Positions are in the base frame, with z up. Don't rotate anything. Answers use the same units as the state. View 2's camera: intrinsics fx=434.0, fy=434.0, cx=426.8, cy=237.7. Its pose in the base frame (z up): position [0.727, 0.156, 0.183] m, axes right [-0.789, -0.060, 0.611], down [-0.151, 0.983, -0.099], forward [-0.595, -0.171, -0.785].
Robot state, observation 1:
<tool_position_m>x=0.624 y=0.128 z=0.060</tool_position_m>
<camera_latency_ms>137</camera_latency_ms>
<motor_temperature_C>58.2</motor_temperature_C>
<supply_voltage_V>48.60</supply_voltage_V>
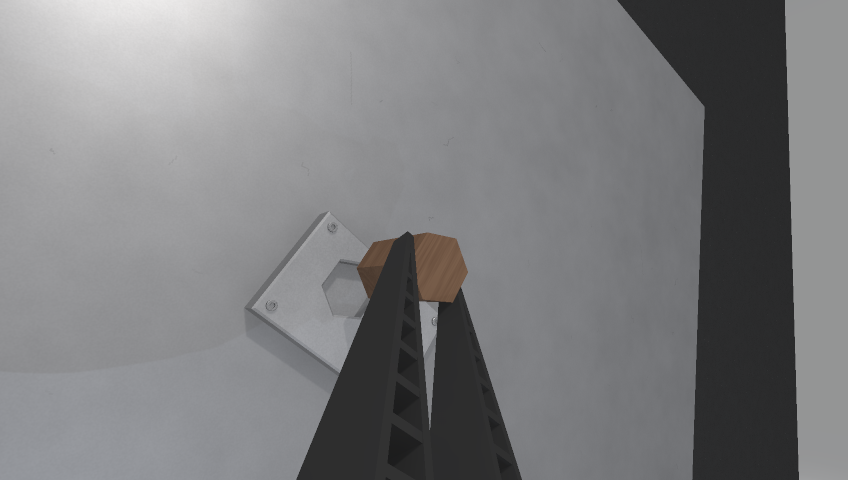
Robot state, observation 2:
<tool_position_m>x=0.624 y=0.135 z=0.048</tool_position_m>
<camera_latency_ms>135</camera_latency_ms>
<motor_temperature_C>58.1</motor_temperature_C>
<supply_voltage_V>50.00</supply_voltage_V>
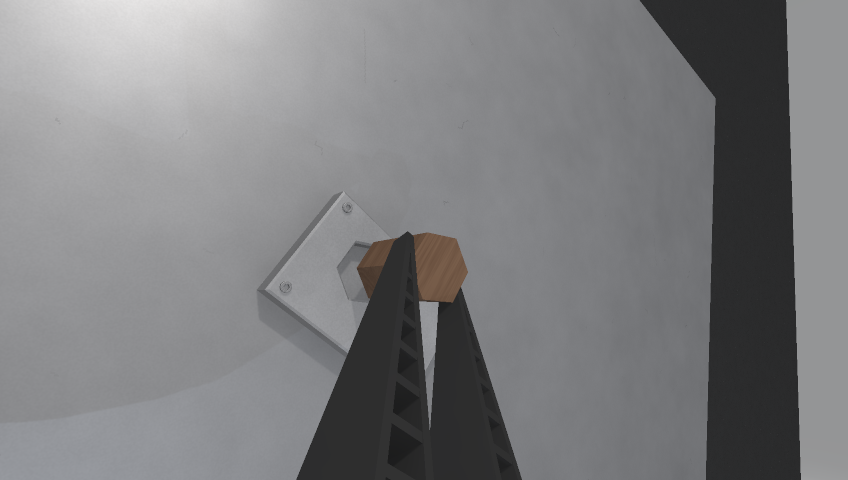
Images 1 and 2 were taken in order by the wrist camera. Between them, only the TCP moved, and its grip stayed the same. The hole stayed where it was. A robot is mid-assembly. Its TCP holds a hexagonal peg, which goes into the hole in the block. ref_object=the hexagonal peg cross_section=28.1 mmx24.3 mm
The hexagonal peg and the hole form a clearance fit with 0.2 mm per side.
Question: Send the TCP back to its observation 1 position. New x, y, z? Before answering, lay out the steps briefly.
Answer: Now at x=0.624 y=0.135 z=0.048
Move by x=0.000 y=-0.007 z=0.012
x: 0.624 + 0.000 = 0.624
y: 0.135 - 0.007 = 0.128
z: 0.048 + 0.012 = 0.060
So: x=0.624 y=0.128 z=0.060
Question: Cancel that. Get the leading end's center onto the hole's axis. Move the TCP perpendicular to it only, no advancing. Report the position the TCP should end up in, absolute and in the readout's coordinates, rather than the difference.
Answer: x=0.627 y=0.135 z=0.048
